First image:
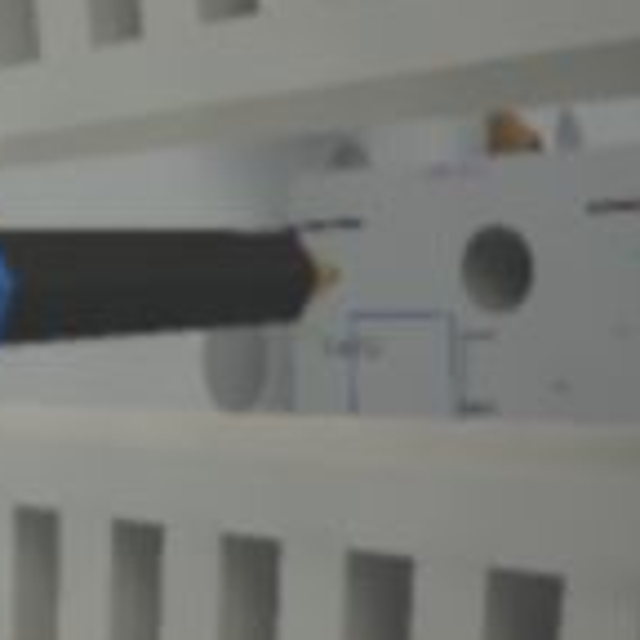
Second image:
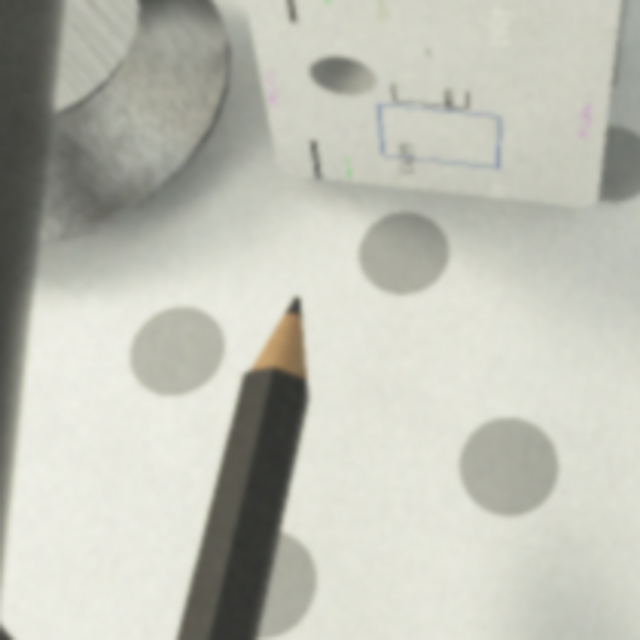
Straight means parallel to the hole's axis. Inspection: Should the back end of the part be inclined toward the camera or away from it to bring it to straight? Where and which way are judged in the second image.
The back end should be inclined 4° away from the camera.
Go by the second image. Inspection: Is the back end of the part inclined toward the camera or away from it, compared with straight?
The back end is inclined 4° toward the camera.
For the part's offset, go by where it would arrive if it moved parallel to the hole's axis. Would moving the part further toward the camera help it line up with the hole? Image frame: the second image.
Yes
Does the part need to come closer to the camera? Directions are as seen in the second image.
Yes.
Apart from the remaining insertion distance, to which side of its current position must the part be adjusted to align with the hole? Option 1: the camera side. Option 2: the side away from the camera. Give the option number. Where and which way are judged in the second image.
1
